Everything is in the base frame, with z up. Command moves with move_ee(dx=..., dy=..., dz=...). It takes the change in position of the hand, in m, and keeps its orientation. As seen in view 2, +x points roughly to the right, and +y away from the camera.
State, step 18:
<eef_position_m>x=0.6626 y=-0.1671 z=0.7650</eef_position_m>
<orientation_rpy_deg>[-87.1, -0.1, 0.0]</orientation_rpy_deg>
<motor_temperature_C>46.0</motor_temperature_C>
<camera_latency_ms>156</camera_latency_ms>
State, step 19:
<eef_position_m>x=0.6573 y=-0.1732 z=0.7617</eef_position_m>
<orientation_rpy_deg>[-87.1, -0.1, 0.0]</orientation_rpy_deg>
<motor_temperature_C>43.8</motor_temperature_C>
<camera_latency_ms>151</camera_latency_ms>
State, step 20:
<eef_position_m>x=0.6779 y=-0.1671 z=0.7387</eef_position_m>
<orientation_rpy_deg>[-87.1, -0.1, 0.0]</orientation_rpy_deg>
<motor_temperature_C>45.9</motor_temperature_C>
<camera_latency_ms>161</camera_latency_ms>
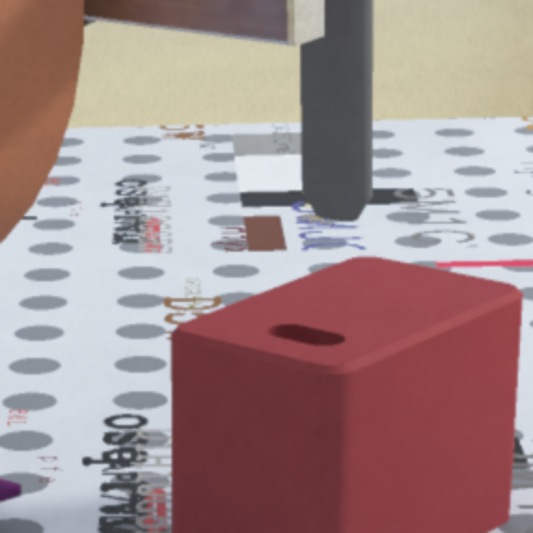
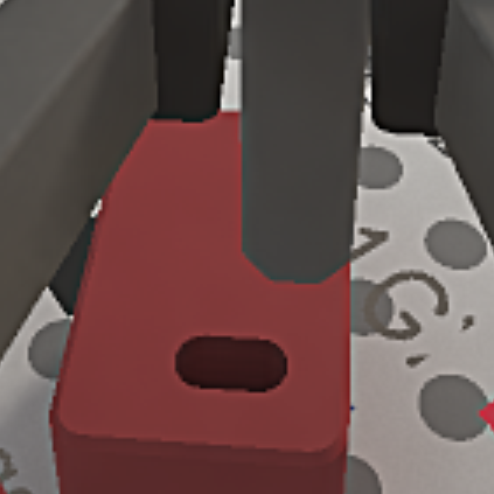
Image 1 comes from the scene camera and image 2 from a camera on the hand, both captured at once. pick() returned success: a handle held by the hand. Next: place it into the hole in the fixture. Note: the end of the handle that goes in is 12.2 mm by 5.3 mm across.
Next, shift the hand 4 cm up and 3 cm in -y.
move_ee(dx=0.0000, dy=-0.0300, dz=0.0400)

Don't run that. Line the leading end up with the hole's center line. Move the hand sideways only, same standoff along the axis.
move_ee(dx=-0.0076, dy=0.0028, dz=0.0000)

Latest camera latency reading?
161 ms

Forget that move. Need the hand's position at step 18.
x=0.6626 y=-0.1671 z=0.7650
